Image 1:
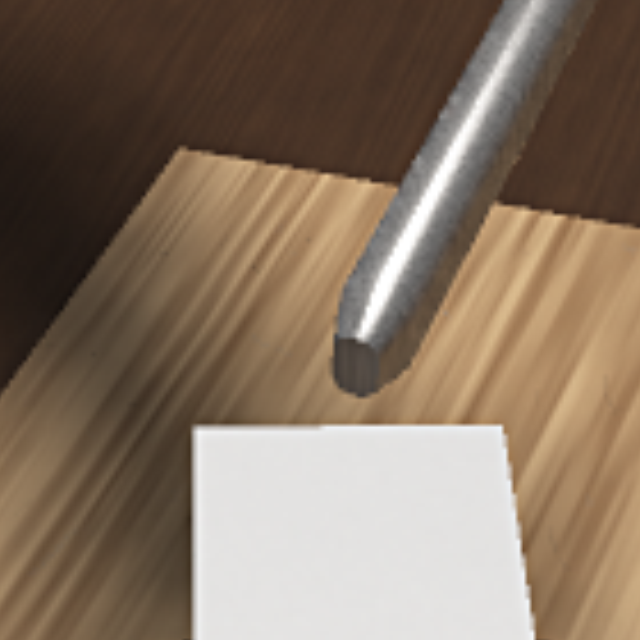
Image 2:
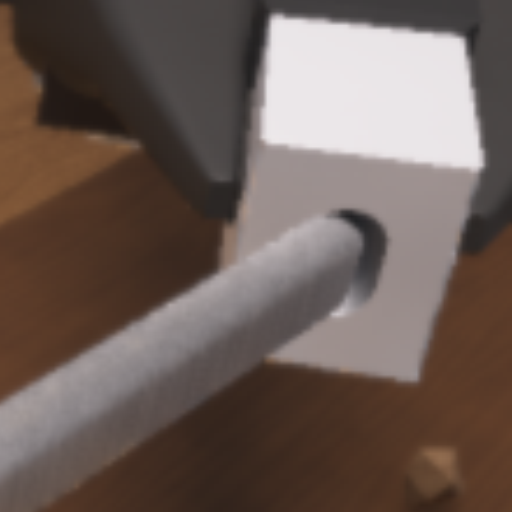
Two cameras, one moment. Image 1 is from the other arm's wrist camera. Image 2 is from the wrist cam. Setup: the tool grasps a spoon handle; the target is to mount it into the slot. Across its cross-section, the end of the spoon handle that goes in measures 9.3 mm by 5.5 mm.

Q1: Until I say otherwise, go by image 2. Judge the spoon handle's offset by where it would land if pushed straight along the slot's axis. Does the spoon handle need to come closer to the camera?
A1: No.
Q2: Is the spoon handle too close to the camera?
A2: Yes.
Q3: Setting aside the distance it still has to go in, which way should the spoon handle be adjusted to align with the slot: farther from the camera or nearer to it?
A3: Farther
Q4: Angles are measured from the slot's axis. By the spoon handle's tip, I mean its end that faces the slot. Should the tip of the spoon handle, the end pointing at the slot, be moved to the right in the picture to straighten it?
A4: No
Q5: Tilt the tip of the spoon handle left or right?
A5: Left
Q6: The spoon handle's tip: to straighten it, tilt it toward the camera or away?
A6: Toward, by 9°.
